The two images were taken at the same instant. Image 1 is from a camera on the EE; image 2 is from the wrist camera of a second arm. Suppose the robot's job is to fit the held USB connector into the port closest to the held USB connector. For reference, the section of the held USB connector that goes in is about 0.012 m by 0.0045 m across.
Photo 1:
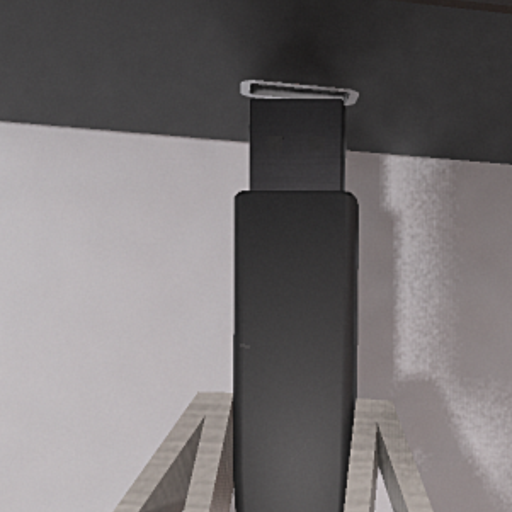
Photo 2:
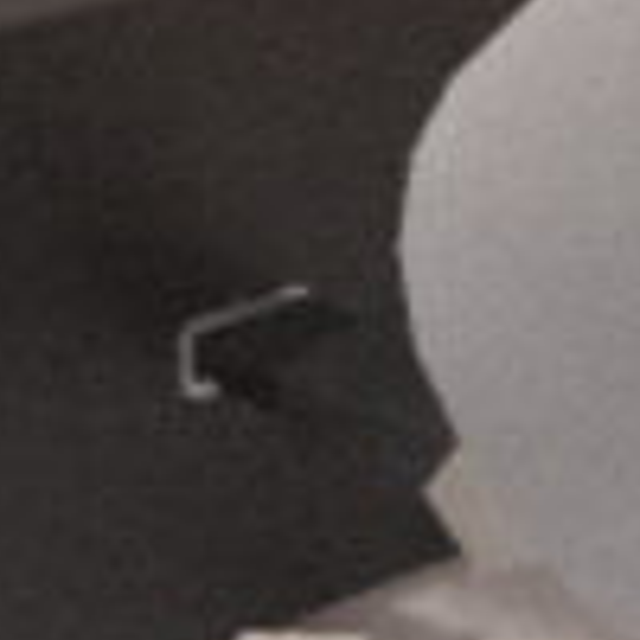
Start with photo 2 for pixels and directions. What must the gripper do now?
Swing the held USB connector's tail end 3° toward the bottom of the picture, pivoting on its tip. Twist it 12° clockwise, as seen from its tail end. Shift the held USB connector 0.5 mm toward the bottom of the picture. Then slide it straight in.
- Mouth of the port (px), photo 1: (299, 93)
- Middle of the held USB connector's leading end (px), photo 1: (298, 103)
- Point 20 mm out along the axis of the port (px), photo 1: (293, 249)
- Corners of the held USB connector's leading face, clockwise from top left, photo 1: (249, 97), (343, 97), (346, 108), (255, 108)
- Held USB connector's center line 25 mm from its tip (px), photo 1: (297, 298)
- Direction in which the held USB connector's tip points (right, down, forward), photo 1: [0.01, -1.00, -0.05]
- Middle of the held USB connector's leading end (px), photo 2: (255, 340)
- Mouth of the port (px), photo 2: (246, 342)
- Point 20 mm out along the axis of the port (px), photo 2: (385, 409)
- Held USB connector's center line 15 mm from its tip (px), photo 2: (361, 381)
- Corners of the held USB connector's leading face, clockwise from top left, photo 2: (201, 349), (297, 290), (308, 332), (213, 391)
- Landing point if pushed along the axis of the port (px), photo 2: (245, 335)
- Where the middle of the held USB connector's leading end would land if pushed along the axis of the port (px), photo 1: (299, 91)
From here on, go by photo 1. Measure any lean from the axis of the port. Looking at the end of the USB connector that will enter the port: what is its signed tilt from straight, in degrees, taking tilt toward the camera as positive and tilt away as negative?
-3°
